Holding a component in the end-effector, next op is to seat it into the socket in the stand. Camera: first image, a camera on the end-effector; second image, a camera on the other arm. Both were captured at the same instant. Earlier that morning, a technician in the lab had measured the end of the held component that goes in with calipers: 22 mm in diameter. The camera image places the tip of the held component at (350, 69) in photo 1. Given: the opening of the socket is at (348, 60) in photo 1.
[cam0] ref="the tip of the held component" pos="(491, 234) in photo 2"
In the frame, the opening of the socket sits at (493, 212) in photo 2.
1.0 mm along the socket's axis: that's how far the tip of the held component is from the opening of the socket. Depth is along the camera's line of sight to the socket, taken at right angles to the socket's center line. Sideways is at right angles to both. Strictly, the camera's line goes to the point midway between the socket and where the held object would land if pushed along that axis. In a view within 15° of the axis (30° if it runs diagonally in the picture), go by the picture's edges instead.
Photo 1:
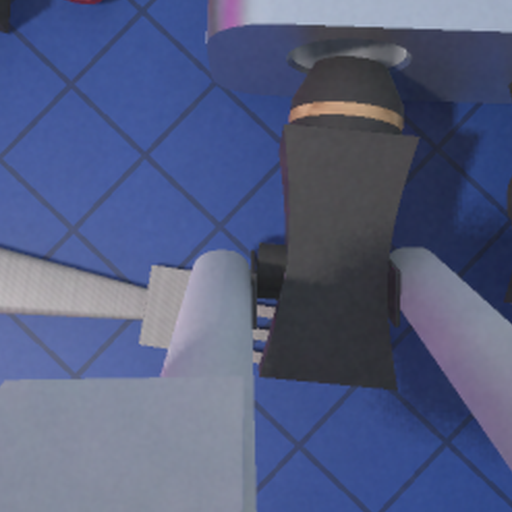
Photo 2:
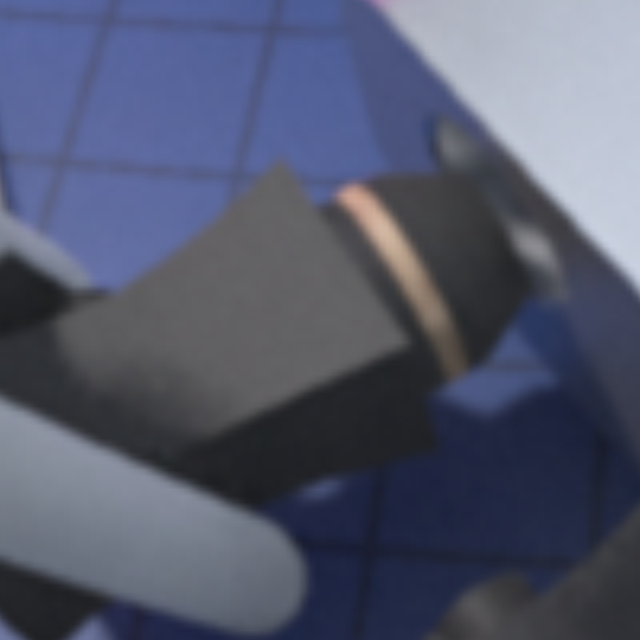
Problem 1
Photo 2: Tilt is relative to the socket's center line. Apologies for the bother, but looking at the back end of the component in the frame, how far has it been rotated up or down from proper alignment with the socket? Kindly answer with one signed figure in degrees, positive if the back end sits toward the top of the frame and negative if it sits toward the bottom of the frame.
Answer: +3°

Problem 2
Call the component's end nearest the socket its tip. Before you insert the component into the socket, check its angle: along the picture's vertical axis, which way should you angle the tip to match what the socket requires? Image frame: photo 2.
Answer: Up
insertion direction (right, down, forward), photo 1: [0.04, -1.00, 0.04]
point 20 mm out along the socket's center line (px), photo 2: (326, 319)
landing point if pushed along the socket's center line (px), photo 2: (499, 229)

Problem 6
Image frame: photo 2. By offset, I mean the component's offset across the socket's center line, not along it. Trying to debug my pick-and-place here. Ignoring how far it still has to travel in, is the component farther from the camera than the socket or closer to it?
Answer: Farther
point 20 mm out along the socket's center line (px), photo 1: (344, 162)
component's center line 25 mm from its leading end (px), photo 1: (339, 194)
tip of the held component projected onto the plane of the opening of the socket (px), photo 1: (350, 64)
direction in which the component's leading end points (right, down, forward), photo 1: [0.10, -0.99, 0.04]

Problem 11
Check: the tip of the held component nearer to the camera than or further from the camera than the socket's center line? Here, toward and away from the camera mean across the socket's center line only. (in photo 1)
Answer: further

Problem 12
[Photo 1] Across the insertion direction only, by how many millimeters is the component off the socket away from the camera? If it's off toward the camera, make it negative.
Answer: +2 mm
